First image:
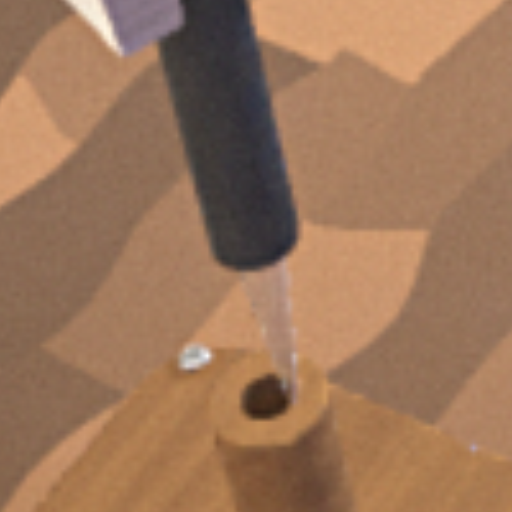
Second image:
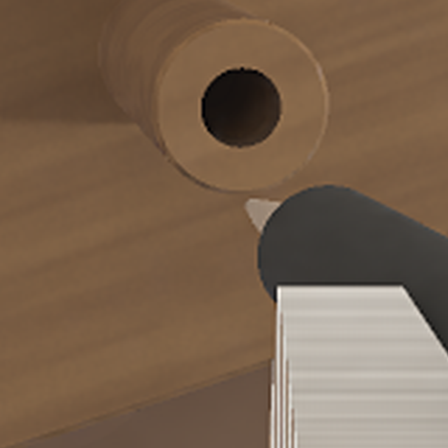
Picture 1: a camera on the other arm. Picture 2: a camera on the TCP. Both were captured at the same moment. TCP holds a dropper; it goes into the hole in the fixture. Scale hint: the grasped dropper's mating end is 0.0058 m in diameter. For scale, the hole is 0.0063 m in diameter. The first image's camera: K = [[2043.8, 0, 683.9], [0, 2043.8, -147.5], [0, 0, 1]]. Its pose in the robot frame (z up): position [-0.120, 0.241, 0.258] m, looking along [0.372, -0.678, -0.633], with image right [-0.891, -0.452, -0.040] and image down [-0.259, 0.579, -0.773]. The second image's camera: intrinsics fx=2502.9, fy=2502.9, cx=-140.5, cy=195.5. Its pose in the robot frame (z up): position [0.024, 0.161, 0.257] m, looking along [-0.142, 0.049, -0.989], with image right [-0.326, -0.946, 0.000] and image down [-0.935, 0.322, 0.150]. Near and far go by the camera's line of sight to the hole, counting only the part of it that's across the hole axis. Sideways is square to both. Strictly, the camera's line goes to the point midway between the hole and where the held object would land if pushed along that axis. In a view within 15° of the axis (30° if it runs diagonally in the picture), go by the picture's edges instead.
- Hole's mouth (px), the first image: (267, 397)
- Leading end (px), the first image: (294, 401)
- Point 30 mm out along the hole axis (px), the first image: (218, 224)
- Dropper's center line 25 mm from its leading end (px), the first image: (257, 245)
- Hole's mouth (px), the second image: (241, 107)
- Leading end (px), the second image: (252, 206)
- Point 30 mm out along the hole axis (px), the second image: (310, 160)
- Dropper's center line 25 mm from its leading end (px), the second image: (323, 252)
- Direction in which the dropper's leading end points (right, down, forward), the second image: [-0.03, -0.12, 0.99]
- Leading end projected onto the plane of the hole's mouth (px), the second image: (240, 194)
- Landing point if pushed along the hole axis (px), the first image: (303, 432)
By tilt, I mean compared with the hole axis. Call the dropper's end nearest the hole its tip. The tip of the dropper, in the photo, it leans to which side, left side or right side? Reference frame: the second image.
left
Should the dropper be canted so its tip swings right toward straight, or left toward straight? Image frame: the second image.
Right
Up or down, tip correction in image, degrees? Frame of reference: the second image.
Up 2°
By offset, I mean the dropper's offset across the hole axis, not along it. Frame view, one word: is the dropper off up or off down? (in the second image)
down
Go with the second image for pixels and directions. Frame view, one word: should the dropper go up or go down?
up
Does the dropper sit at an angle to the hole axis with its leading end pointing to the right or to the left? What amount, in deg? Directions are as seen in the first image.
1 degree left
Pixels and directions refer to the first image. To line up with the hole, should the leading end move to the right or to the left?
Left
